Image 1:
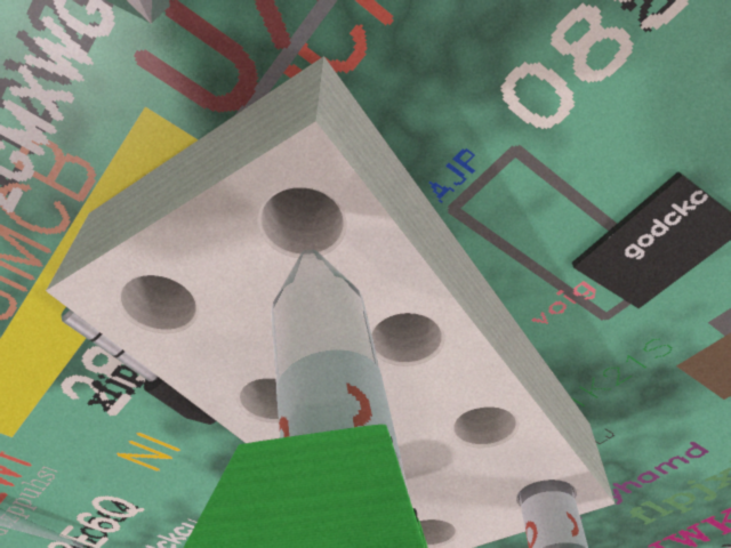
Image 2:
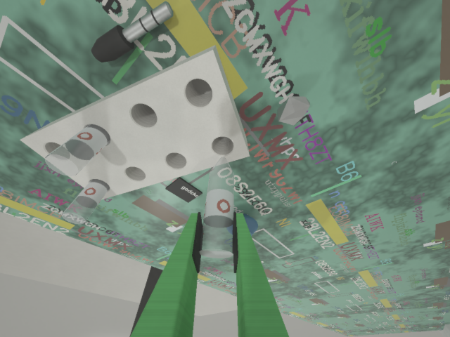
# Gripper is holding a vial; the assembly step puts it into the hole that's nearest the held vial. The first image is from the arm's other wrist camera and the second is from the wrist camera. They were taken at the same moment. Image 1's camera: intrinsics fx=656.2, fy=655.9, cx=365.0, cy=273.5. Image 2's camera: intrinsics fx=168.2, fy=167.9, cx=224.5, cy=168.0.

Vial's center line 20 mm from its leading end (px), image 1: (323, 342)
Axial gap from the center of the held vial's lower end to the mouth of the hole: 10.8 mm
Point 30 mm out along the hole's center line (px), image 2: (222, 176)
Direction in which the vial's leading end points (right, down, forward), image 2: [0.05, -0.76, 0.65]

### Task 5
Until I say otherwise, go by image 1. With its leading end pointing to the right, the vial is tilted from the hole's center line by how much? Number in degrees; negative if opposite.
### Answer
-9

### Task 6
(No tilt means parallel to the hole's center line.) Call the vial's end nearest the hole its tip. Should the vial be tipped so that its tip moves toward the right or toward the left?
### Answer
Its tip should move toward the right.
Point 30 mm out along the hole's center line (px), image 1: (287, 342)
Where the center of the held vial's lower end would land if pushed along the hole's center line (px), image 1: (313, 220)
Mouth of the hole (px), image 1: (302, 224)
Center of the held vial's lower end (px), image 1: (309, 257)
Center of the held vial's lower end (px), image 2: (223, 158)
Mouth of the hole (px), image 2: (222, 146)

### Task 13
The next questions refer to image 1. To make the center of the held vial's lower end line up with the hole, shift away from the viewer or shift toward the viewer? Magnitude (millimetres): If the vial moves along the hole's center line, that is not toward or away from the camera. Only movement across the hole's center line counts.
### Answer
1.1 mm away

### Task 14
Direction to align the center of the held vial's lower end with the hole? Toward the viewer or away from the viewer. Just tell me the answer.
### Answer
Away
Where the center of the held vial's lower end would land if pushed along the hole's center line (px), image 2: (223, 149)
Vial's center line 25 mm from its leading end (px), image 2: (220, 191)

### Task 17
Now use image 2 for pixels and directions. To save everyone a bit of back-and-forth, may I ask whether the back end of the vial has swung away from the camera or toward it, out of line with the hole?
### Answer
Away

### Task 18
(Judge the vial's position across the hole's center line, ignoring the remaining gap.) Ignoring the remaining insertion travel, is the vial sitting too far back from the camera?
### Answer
Yes.

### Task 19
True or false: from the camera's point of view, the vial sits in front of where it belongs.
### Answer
False
